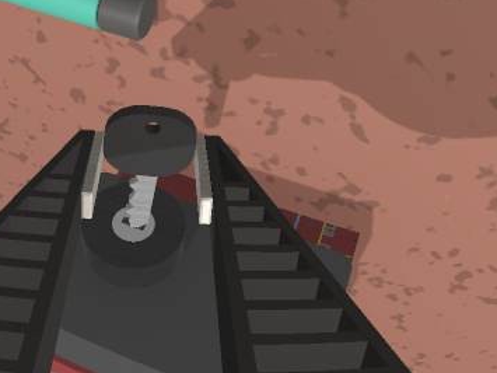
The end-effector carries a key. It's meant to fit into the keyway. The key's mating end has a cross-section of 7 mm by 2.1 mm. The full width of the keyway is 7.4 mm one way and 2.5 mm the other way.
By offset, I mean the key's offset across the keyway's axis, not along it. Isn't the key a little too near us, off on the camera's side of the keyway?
Yes
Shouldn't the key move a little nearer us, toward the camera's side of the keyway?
No
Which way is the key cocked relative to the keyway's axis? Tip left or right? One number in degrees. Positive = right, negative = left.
-6
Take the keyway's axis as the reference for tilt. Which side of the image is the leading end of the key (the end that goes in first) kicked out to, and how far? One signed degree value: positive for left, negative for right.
6°
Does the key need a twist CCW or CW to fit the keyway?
It needs a 22° twist CW.
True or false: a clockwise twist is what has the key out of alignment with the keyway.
False
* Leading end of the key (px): (134, 224)
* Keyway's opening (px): (133, 223)
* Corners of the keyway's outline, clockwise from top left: (124, 216), (146, 224), (142, 230), (120, 222)
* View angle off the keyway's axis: 32 degrees
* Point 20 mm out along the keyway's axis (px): (133, 185)
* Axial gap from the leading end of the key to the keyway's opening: 10.2 mm
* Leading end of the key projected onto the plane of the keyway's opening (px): (134, 242)
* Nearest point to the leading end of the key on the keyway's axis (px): (133, 205)
